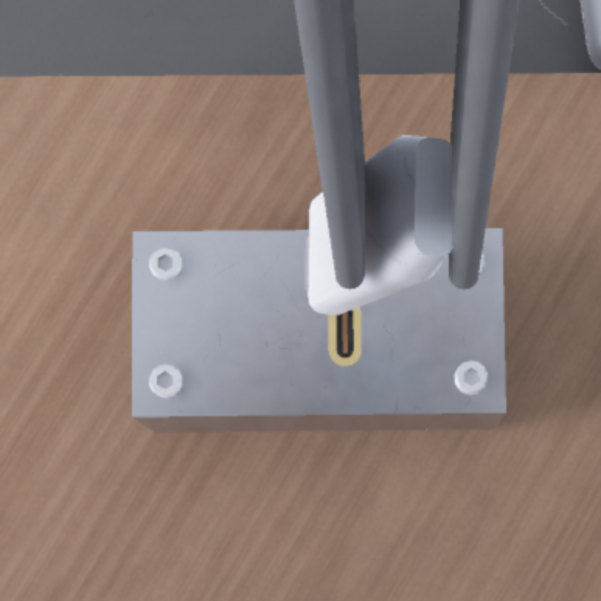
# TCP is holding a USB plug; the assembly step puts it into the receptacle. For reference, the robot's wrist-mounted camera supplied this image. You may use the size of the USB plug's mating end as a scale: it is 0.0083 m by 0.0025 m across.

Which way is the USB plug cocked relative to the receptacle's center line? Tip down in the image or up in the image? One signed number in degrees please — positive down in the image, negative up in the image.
-5

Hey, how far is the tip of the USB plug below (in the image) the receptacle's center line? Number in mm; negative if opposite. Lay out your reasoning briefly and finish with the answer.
Tip at (313, 264), receptacle at (344, 331)
Gap along the axis ≈ 30.4 mm
Pushed straight in, it lands at (324, 314)
Its miss has a component of 16.7 px up in the image
Scale that way ≈ 6.22 px/mm
Offset = 16.7 / 6.22 = 2.7 mm
Final answer: -2.7

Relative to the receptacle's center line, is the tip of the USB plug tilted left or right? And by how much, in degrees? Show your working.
Tip at (313, 264)
30 mm back along its center line: (389, 221)
If it were straight, that would be at (297, 191)
The difference has a component of 91.6 px right
At about 9.12 px/mm, that's 91.6 / 9.12 = 10.0 mm
Its upper end leans asin(10.0 / 30) = 19° that way, so its tip points left
Final answer: left, 19 degrees
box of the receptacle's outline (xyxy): [335, 305, 353, 358]
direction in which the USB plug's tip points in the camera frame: [-0.35, -0.02, 0.94]
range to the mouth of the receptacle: 19.4 cm
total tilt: 20 degrees
